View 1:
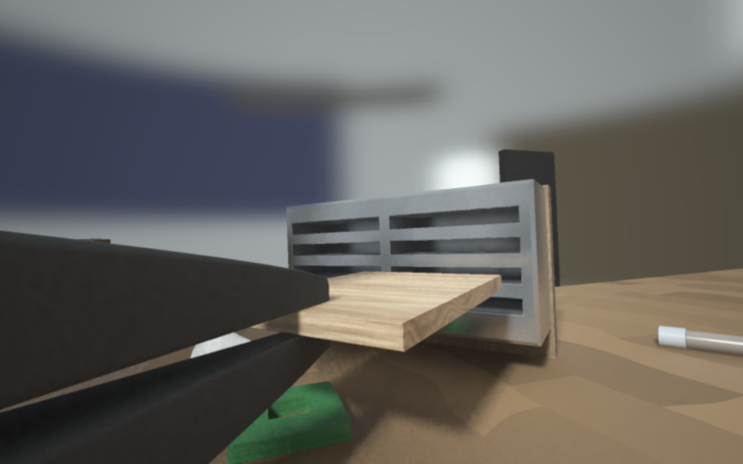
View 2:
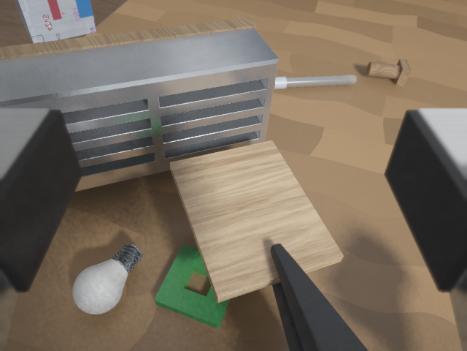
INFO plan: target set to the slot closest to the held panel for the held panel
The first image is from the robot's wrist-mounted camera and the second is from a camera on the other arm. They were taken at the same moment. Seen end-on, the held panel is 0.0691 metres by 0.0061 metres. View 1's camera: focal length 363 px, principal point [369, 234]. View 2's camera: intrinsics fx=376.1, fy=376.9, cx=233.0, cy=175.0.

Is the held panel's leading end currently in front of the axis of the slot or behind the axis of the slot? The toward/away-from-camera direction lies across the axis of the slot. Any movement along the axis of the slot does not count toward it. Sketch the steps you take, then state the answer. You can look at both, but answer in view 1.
View 1: leading end at [425, 279], slot at [449, 274]
View 2: leading end at [222, 154], slot at [214, 128]
Let g be the gap along the axis, d the offset away from view 1's camera, and s the offset downward in view 1
s ≈ -0.7 mm
In view 1 it looks 11.4 mm out along the axis: 0.36 g + 0.93 d = 11.4
In view 2 it looks 16.7 mm out along the axis: 0.71 g - 0.07 d + 0.71 s = 16.7
Solving: g = 24.5 mm, d = 2.8 mm
Final answer: Behind
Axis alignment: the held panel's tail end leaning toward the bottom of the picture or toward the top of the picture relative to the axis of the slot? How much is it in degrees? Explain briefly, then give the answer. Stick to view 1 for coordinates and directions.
Leading end at [425, 279]
50 mm back along its center line: [368, 296]
If it were straight, that would be at [368, 294]
The difference has a component of 2.1 px toward the bottom of the picture
At about 2.84 px/mm, that's 2.1 / 2.84 = 0.7 mm
Its tail end leans asin(0.7 / 50) = 1° that way, so its leading end points toward the top of the picture
Final answer: Down, 1°
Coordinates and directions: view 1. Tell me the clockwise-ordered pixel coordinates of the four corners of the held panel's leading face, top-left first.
[364, 271], [500, 275], [501, 289], [364, 283]
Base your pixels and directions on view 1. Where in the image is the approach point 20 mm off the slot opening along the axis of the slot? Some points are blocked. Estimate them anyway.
[434, 278]
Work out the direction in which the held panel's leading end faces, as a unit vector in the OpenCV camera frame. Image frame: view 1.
[0.54, -0.02, 0.84]
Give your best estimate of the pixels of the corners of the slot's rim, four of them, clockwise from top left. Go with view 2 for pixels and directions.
[162, 134], [262, 114], [261, 123], [163, 143]
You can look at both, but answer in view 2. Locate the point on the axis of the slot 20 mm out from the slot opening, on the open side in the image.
[224, 148]
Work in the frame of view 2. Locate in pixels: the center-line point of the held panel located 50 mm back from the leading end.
[252, 215]
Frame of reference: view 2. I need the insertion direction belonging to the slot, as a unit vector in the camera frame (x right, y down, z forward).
[-0.35, -0.71, 0.61]
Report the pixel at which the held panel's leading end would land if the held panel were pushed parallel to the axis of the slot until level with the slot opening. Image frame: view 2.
[210, 129]
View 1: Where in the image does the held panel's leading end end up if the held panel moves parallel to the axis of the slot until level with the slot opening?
[444, 274]
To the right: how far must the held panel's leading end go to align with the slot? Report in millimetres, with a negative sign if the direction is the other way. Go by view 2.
+2.6
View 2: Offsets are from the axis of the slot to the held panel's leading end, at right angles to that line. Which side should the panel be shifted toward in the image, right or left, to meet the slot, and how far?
Right, 2.6 mm
